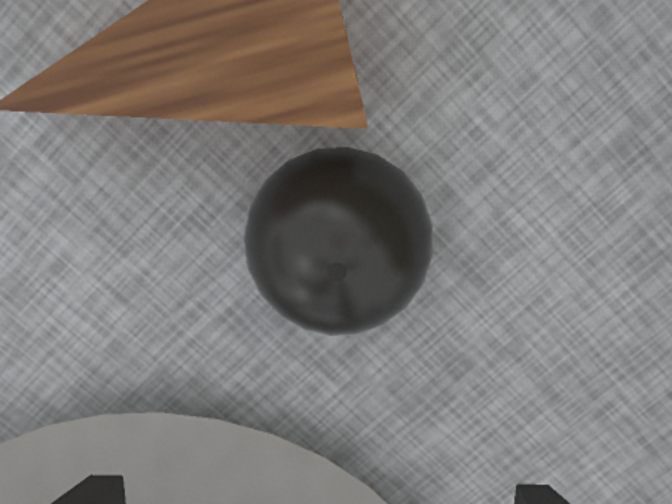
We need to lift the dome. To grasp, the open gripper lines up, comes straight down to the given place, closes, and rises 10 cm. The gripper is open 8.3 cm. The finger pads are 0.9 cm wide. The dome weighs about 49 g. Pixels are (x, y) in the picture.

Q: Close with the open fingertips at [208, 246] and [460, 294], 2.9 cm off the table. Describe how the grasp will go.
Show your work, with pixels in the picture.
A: Way in: clear.
The fingers overlap it by 0.5 cm from their tips.
They meet a corner or a slope.
That's too steep for friction to hold.
Answer: It slips out of the fingers as they lift.
